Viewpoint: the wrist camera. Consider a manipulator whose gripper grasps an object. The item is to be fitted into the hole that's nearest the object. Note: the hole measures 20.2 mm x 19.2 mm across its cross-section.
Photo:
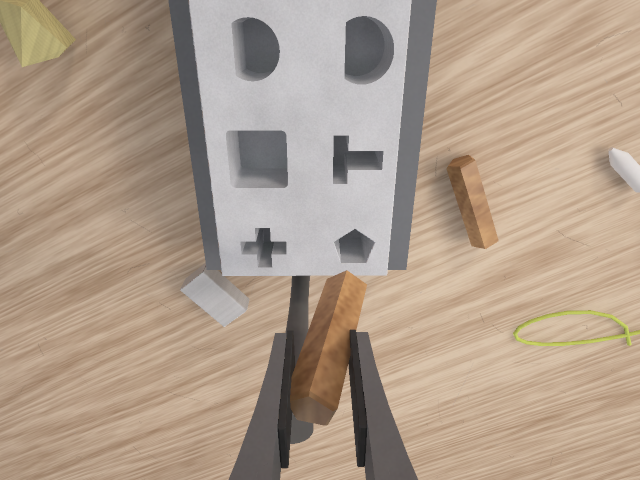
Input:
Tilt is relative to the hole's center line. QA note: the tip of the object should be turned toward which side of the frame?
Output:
Left

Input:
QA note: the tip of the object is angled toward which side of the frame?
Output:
Right

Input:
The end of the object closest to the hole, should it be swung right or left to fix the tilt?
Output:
It should be swung left.

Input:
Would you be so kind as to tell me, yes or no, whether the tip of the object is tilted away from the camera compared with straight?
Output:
No

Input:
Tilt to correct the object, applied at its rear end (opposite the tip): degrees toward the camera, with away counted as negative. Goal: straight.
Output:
6°

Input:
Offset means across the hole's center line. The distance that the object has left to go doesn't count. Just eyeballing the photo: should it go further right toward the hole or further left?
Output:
It should go further right.

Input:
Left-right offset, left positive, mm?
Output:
5 mm

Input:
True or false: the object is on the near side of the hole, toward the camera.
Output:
True
